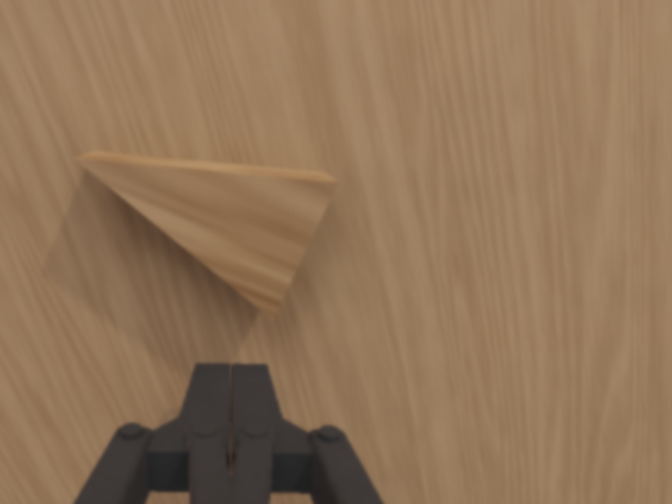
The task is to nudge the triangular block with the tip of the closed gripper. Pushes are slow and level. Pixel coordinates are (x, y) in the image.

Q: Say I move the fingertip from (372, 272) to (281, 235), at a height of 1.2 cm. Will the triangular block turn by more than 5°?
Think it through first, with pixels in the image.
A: In the image, it goes mostly left.
The center of mass is at (230, 216).
The push's line passes through the center of mass.
Pushing left, through the center of mass, slides it with almost no turn.
Answer: No.
